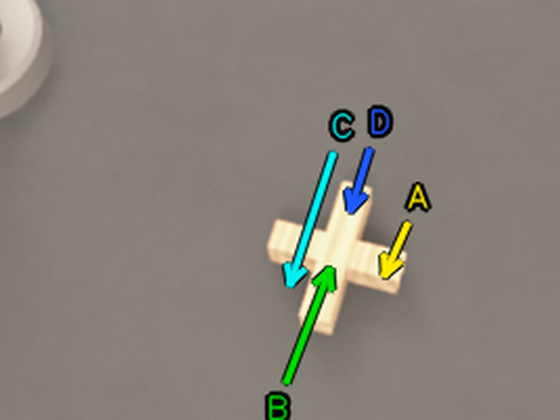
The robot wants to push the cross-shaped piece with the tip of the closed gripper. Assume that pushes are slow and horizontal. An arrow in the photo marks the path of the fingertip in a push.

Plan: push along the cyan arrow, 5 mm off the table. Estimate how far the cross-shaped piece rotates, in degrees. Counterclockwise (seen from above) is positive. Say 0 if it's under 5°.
45
